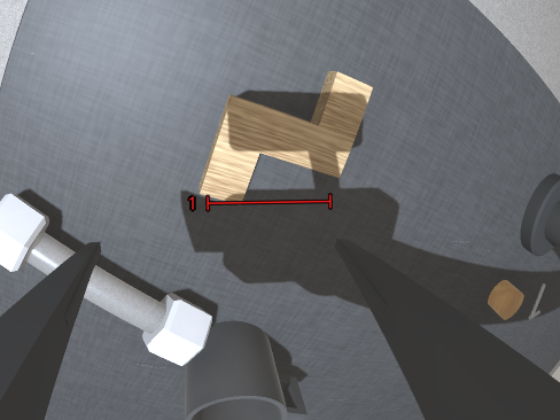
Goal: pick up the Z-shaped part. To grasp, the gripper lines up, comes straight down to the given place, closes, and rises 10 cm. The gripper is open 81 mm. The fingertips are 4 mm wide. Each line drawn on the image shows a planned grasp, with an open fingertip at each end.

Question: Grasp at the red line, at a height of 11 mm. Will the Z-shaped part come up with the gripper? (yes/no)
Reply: no
